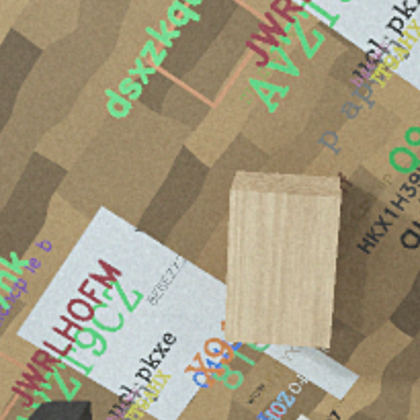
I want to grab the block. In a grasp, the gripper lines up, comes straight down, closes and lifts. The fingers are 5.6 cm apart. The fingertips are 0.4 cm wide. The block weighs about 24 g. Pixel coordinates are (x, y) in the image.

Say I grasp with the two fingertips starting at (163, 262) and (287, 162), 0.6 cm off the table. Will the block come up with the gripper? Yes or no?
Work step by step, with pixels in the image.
Way in: clear.
The fingers overlap it by 1.5 cm from their tips.
They meet a corner or a slope.
That's too steep for friction to hold.
Answer: No
